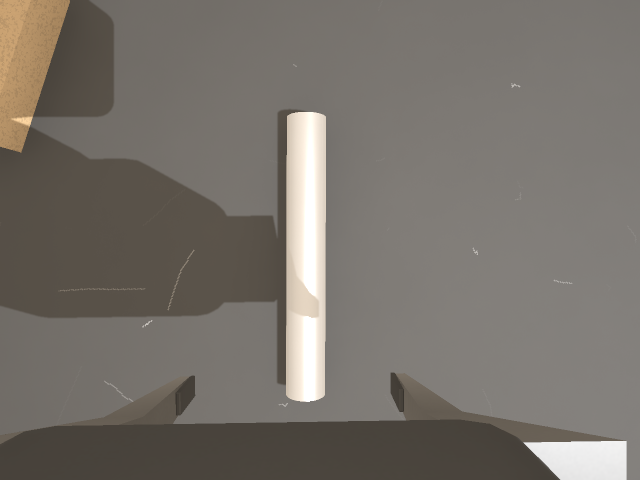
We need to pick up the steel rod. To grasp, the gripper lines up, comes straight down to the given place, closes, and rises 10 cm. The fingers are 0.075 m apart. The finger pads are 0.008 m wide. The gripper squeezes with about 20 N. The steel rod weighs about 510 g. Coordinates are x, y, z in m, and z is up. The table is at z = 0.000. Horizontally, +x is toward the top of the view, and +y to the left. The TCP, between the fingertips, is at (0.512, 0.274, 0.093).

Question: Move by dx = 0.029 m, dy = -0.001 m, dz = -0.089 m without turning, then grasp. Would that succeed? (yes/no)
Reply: yes

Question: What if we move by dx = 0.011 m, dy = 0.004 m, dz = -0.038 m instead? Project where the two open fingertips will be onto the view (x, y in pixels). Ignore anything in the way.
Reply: (210, 333) and (366, 331)

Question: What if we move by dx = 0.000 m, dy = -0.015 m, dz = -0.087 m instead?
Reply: (264, 331) and (389, 329)

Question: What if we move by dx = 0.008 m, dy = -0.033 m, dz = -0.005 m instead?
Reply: (283, 361) and (471, 358)

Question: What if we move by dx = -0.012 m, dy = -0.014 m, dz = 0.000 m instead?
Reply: (233, 417) and (427, 414)

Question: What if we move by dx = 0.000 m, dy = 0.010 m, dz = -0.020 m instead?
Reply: (185, 368) and (358, 365)

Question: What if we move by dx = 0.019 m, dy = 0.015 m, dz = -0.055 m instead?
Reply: (198, 310) and (342, 308)

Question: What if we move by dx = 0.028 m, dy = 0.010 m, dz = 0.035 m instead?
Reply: (125, 334) and (376, 330)

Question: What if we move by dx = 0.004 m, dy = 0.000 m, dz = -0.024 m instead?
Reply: (211, 357) and (380, 354)
